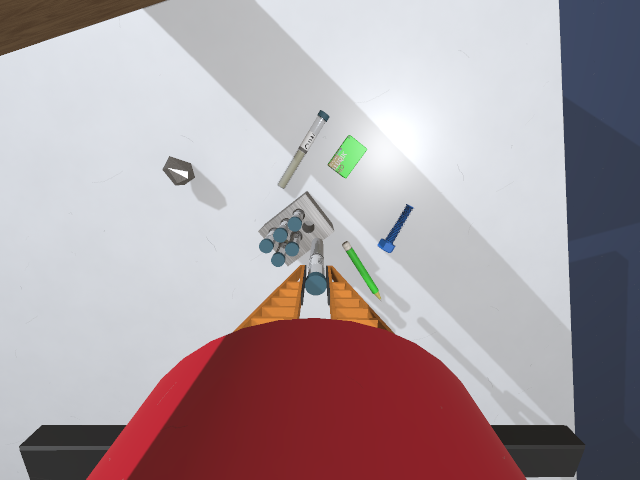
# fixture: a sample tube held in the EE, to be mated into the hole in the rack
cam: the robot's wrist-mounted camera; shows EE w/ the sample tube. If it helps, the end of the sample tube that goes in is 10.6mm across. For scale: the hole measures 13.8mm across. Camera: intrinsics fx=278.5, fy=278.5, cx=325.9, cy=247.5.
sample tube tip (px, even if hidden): [317, 243]
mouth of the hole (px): [308, 227]
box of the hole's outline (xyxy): [302, 220, 314, 233]
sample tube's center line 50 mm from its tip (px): [316, 260]
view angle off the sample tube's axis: 15°
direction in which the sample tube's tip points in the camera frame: [-0.02, -0.28, 0.96]
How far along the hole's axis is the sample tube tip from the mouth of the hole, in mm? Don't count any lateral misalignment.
Can't tell exactly when looking along the axis: roughly 45 to 76 mm. A side view would help.
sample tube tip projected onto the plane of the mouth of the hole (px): [317, 230]
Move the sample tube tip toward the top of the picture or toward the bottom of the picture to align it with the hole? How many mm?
up, 4 mm
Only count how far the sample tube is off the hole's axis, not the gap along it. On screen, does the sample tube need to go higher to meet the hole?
Yes
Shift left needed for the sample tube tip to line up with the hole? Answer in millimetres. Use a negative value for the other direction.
+10
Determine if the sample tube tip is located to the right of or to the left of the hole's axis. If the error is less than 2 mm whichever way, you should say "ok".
right
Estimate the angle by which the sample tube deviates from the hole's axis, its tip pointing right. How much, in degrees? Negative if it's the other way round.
0
